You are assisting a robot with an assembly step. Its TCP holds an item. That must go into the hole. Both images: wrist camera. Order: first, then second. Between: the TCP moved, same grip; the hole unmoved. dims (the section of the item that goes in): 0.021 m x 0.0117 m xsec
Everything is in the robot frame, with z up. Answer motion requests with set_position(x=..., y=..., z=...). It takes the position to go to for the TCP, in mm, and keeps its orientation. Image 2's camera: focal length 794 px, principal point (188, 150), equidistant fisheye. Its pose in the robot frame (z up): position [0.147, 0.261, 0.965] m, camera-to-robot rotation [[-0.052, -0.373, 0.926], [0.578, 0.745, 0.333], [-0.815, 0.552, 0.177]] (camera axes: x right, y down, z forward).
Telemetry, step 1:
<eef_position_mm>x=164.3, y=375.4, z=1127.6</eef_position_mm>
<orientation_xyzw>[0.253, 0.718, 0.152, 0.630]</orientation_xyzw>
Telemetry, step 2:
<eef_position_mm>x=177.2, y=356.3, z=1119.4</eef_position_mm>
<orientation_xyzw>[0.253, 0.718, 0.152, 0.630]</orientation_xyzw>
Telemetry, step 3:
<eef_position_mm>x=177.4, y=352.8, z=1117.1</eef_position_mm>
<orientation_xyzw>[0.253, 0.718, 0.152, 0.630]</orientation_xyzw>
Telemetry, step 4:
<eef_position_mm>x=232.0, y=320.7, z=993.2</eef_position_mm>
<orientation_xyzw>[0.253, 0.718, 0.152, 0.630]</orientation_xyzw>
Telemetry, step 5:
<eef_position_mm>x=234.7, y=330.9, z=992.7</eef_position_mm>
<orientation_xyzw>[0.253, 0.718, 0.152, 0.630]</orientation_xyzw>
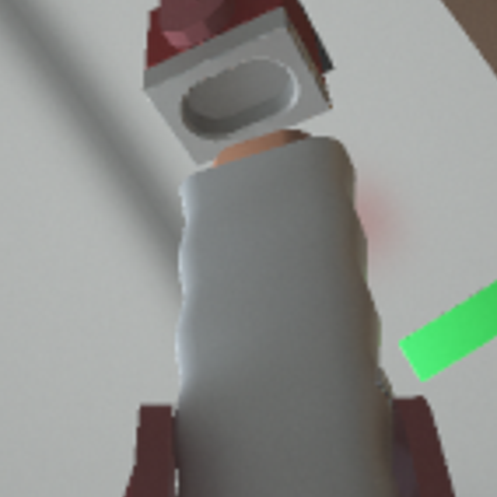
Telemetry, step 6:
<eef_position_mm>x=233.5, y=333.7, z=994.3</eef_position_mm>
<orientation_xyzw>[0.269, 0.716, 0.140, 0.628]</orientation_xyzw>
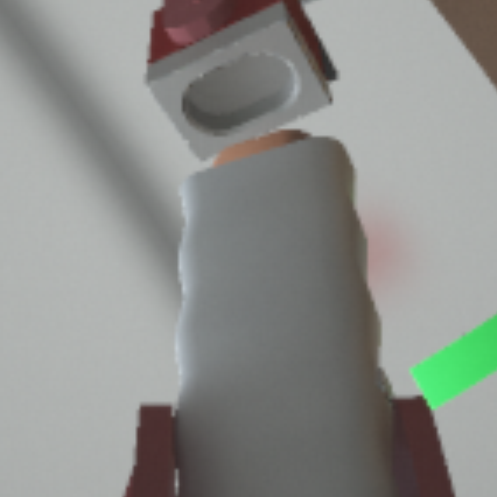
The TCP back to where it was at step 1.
set_position(x=164.3, y=375.4, z=1127.6)
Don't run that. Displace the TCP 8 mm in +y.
set_position(x=233.5, y=341.7, z=994.3)
